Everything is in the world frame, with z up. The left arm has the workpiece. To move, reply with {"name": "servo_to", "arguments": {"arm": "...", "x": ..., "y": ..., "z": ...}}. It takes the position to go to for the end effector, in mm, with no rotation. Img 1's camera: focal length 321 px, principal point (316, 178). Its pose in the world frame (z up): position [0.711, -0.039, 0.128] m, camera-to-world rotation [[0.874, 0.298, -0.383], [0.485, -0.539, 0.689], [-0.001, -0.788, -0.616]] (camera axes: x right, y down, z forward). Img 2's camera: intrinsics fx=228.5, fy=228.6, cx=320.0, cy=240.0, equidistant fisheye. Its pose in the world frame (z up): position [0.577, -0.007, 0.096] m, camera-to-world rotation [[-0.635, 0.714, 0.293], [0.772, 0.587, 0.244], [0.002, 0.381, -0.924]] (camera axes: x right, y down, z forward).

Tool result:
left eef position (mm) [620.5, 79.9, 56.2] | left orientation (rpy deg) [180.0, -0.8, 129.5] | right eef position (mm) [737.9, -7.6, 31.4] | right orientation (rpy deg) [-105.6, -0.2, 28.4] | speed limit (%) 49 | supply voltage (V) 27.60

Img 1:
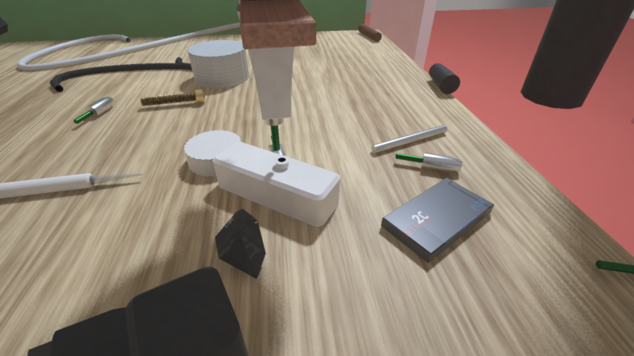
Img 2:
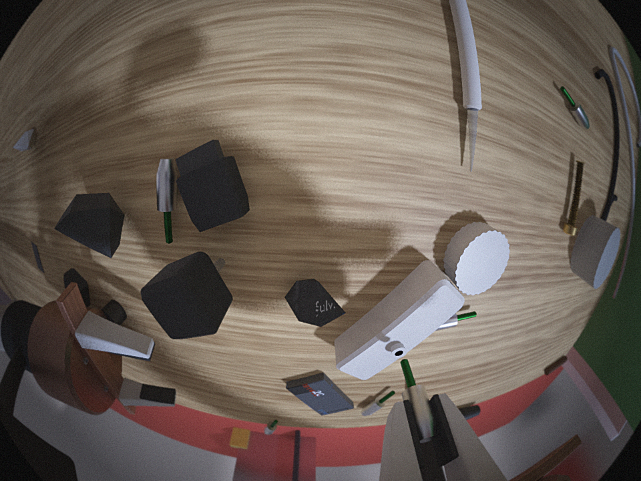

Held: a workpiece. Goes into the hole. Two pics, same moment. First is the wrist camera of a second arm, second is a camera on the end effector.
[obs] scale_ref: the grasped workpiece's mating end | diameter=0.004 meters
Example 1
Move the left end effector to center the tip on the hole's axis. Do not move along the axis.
{"name": "servo_to", "arguments": {"arm": "left", "x": 622.4, "y": 81.3, "z": 56.2}}
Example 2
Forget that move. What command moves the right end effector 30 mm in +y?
{"name": "servo_to", "arguments": {"arm": "right", "x": 737.9, "y": 22.4, "z": 31.4}}
